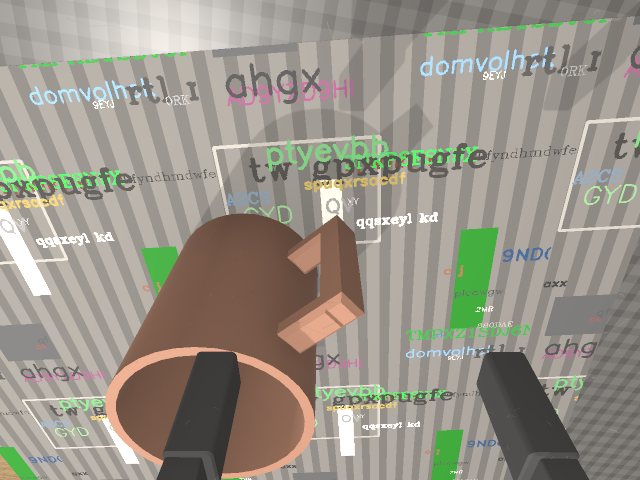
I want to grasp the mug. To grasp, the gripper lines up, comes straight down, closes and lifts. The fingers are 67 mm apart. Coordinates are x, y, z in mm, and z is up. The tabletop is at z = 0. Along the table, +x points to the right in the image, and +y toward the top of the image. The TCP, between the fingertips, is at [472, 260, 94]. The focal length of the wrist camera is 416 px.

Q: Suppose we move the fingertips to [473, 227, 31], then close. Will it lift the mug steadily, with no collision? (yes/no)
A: yes

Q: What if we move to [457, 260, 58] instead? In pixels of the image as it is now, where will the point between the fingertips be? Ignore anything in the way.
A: [309, 287]

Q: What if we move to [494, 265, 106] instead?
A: [453, 394]

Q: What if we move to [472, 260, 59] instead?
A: [351, 288]

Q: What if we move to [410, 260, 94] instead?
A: [139, 367]
